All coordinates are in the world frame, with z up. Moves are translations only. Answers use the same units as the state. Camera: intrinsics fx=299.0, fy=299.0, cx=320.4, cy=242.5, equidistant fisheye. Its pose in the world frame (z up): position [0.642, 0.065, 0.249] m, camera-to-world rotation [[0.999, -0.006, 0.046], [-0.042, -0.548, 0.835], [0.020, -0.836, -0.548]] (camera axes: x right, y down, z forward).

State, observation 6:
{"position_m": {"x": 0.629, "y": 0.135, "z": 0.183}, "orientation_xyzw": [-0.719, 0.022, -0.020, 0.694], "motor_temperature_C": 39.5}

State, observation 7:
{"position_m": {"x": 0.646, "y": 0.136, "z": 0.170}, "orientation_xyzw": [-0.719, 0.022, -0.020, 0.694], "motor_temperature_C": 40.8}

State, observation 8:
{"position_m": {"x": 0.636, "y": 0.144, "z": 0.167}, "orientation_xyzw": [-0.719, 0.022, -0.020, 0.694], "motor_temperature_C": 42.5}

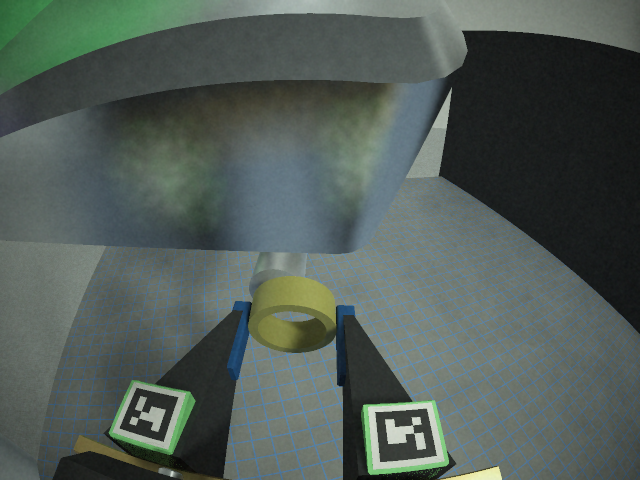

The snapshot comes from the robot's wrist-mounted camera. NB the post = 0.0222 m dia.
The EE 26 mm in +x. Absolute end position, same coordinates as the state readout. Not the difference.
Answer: {"x": 0.662, "y": 0.144, "z": 0.167}

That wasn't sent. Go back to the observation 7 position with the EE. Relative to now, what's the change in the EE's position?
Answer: {"x": 0.010, "y": -0.008, "z": 0.003}
